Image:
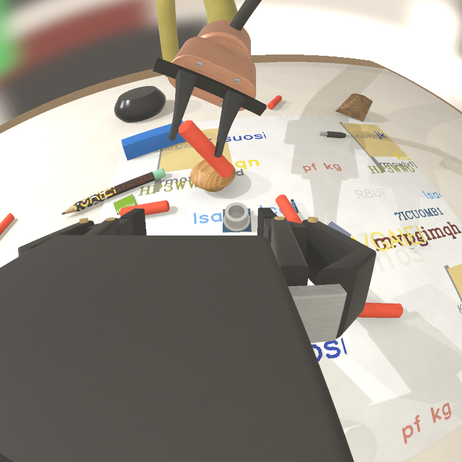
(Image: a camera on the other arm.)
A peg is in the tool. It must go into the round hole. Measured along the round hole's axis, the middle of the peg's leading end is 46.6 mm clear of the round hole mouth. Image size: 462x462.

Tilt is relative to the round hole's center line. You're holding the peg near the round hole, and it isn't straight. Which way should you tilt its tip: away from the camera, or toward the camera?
away

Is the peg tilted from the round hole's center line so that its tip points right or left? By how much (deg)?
right, 31 degrees
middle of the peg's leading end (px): [228, 173]
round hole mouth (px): [236, 211]
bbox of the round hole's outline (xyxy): [228, 205, 244, 218]
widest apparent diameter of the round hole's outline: 16 px
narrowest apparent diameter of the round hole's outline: 13 px
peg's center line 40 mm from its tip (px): [192, 134]
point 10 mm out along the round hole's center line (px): [236, 204]
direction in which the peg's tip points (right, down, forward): [0.56, 0.48, 0.68]
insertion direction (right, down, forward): [0.04, 0.52, 0.85]
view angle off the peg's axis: 57 degrees
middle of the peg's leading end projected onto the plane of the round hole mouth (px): [231, 211]
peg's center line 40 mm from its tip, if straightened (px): [225, 127]
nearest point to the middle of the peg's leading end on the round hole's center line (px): [234, 173]
